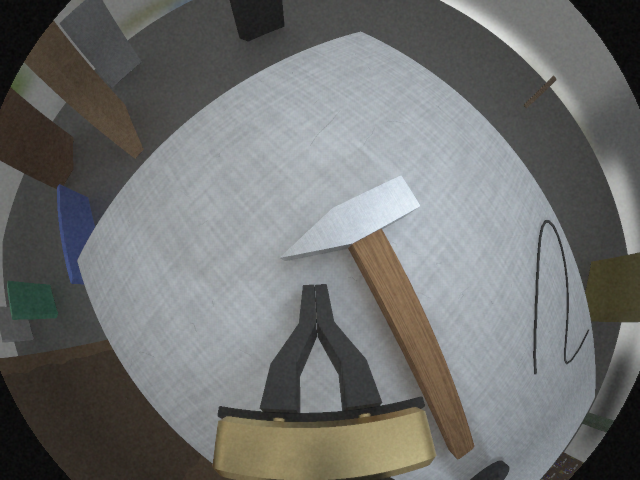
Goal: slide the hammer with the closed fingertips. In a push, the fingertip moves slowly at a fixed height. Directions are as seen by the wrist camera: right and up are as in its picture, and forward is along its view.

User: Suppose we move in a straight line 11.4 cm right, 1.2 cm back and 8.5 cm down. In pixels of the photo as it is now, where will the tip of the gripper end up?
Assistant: (450, 383)

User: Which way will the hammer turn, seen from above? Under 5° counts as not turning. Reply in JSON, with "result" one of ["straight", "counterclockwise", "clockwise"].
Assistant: {"result": "counterclockwise"}

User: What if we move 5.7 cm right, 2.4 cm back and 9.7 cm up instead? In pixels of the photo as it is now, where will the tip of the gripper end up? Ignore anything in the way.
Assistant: (406, 141)

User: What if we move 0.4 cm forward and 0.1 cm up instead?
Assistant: (316, 290)

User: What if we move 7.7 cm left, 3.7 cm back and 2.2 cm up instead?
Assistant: (180, 263)

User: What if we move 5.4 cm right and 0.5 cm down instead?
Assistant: (392, 297)
